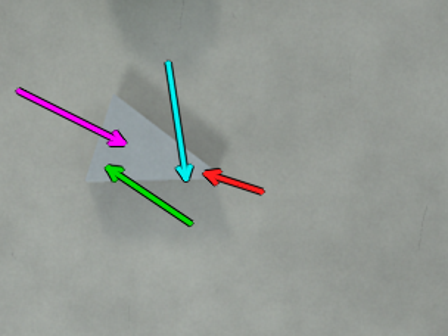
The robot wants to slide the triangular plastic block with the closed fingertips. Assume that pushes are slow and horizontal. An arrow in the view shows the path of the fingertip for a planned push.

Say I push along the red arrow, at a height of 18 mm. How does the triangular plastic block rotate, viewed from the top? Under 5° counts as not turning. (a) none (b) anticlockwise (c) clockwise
a
